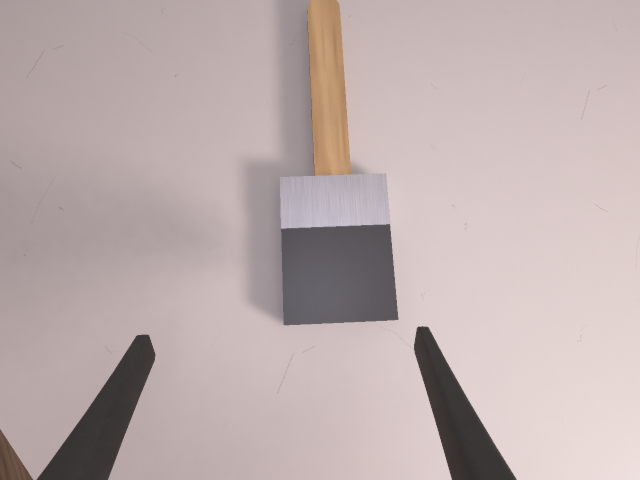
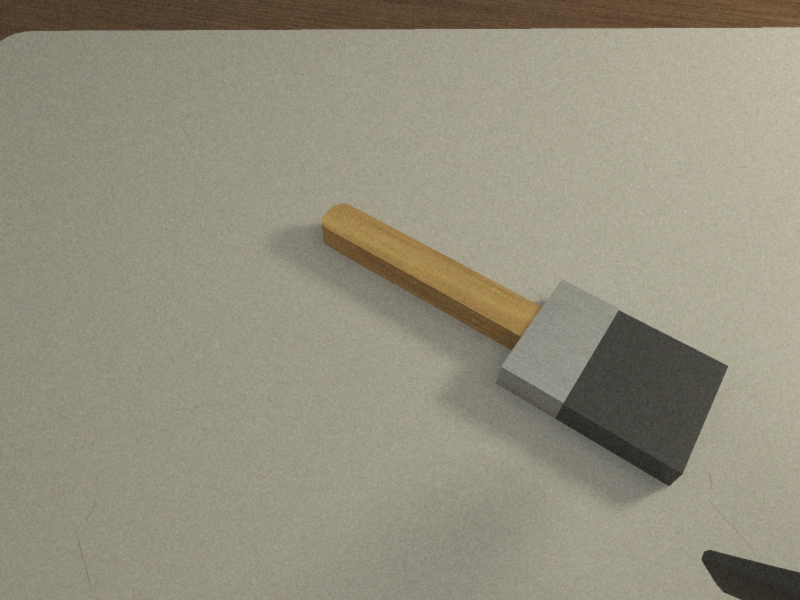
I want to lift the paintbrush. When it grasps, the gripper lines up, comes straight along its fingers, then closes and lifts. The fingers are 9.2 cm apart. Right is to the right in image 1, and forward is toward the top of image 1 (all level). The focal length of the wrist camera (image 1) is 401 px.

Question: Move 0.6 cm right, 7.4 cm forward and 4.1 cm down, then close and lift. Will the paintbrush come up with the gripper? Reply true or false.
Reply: true

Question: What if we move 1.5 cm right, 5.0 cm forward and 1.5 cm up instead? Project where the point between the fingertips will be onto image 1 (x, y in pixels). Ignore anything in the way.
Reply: [328, 191]

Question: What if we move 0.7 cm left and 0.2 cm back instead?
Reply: [264, 347]

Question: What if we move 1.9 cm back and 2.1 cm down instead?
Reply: [286, 391]

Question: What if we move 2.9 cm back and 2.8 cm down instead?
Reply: [288, 413]
